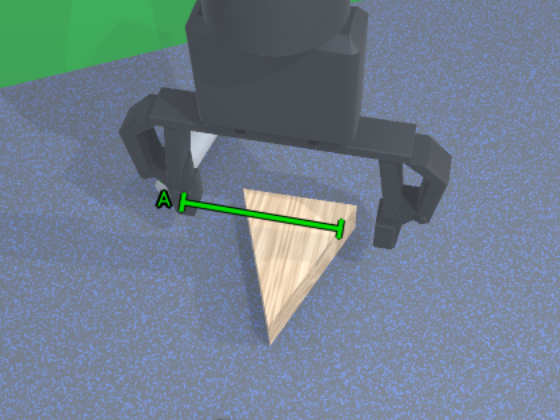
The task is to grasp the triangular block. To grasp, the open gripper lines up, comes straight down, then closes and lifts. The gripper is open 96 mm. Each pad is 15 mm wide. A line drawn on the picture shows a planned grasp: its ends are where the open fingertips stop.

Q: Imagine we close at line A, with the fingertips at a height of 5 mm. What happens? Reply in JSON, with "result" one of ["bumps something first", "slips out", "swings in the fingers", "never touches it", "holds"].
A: {"result": "bumps something first"}
